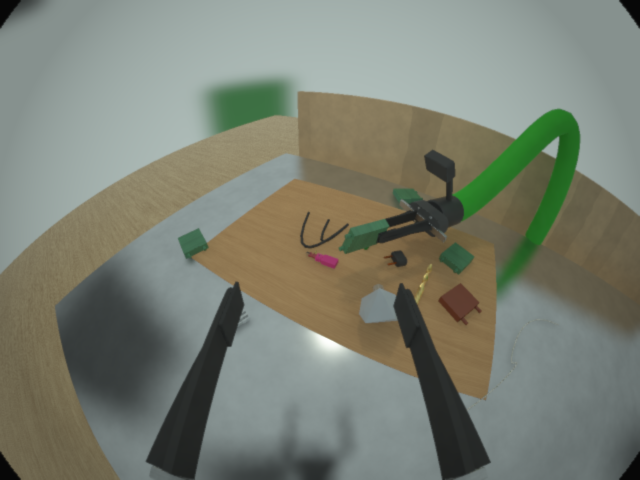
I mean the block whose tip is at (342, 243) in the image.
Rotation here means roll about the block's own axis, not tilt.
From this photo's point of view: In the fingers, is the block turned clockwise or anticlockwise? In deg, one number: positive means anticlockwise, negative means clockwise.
-20
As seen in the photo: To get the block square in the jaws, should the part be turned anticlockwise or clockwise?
anticlockwise
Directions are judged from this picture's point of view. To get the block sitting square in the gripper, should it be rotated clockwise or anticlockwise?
anticlockwise
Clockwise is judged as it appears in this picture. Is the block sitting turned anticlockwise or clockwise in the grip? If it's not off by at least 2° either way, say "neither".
clockwise
